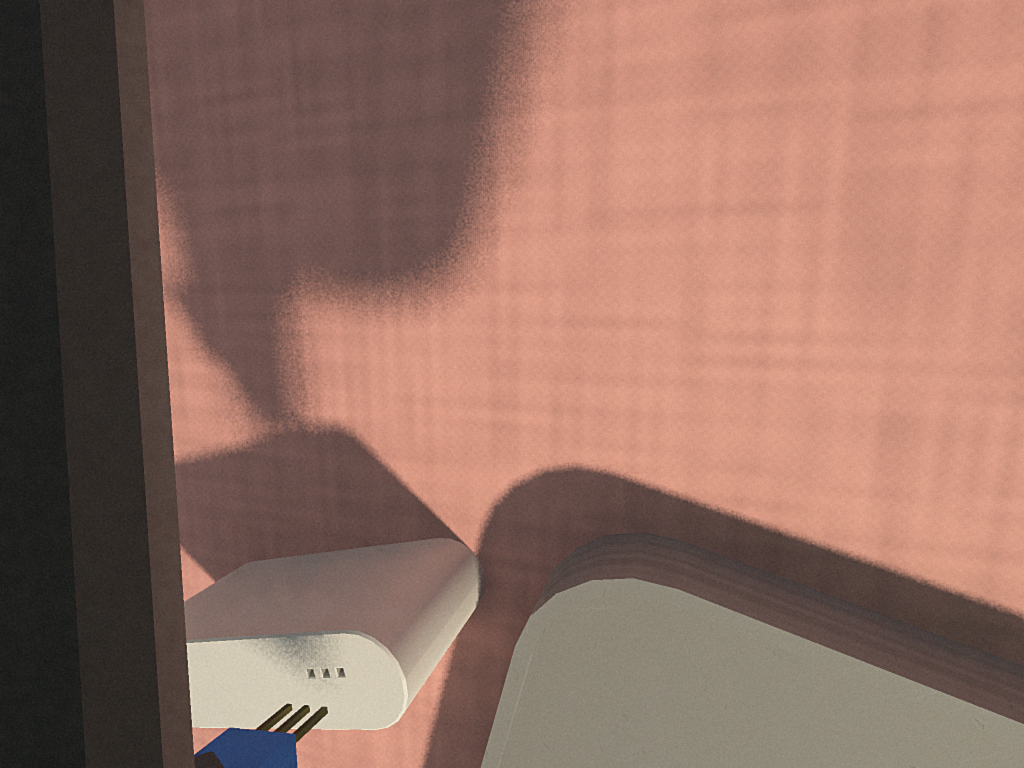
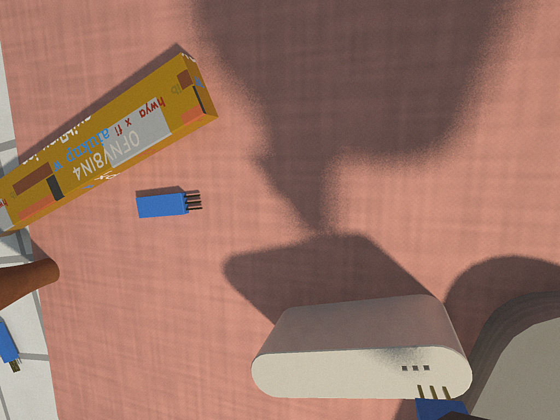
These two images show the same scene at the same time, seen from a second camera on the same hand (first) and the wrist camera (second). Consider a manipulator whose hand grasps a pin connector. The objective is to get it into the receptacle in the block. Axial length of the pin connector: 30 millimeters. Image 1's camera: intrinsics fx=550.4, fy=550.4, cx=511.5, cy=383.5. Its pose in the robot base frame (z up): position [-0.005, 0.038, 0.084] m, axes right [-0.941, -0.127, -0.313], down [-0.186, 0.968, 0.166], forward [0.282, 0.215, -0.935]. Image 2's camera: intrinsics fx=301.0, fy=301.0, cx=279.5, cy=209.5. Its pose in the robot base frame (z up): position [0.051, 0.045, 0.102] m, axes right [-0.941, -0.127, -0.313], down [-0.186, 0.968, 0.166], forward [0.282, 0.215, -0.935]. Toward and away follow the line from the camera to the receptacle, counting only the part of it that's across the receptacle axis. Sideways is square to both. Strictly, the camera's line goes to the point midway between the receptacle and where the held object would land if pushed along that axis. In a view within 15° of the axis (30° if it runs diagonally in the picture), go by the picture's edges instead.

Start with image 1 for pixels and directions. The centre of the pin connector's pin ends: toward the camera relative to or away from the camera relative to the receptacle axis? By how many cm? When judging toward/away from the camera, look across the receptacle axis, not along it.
toward, 0.23 cm
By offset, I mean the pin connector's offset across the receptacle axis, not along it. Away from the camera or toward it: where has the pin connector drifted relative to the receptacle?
Toward it
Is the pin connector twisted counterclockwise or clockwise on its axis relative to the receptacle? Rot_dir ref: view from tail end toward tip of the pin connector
clockwise
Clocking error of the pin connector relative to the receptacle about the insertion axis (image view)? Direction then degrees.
CW 6.9 deg
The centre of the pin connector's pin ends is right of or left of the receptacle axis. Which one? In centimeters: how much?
right, 0.14 cm
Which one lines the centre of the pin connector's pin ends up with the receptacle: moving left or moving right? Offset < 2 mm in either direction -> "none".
none
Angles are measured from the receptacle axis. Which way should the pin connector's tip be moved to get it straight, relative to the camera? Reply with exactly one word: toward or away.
toward
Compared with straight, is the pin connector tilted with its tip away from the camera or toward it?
It's tilted with its tip away from the camera.
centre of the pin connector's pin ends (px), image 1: (307, 708)
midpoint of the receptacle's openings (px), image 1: (324, 673)
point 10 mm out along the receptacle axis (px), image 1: (271, 728)
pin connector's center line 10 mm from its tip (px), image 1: (246, 761)
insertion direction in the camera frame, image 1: [0.31, -0.17, 0.94]
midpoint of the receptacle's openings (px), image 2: (415, 368)
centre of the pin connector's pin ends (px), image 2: (431, 387)
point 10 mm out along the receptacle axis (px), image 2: (420, 398)
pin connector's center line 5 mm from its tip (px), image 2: (436, 400)
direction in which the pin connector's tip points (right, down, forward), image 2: [0.28, 0.01, 0.96]
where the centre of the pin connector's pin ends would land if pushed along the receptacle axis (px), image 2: (427, 367)
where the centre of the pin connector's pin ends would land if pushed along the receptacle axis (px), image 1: (340, 671)
